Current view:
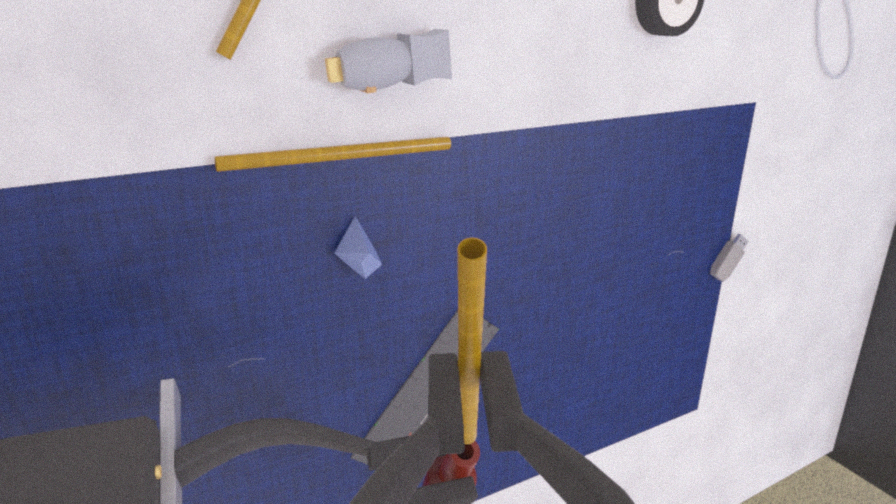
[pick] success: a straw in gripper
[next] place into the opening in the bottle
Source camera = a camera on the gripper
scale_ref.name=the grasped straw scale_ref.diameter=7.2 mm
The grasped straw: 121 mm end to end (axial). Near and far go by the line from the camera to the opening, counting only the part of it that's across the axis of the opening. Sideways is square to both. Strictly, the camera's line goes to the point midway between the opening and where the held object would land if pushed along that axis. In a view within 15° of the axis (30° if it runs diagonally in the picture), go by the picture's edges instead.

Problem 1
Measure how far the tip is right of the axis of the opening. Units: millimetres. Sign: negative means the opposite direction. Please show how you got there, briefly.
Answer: Tip at [467, 435], opening at [464, 450]
Gap along the axis ≈ 15.6 mm
Pushed straight in, it lands at [460, 448]
Its miss has a component of 4.6 px left
Scale that way ≈ 2.41 px/mm
Offset = 4.6 / 2.41 = 1.9 mm
Answer: -1.9

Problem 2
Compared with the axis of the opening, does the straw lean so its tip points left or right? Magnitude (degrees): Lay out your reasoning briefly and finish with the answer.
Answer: Tip at [467, 435]
50 mm back along its center line: [468, 379]
If it were straight, that would be at [493, 381]
The difference has a component of 22.7 px left
At about 3.01 px/mm, that's 22.7 / 3.01 = 7.5 mm
Its tail end leans asin(7.5 / 50) = 9° that way, so its tip points right
Answer: right, 9°

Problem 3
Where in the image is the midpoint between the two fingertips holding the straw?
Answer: [468, 365]

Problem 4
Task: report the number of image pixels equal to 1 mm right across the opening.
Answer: 2.4

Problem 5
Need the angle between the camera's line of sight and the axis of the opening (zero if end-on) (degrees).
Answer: 21°

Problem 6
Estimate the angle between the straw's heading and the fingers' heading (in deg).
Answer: 54°

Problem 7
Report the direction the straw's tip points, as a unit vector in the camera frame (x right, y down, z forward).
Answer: [0.02, 0.61, 0.79]

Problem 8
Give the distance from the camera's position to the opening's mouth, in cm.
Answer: 27.0 cm
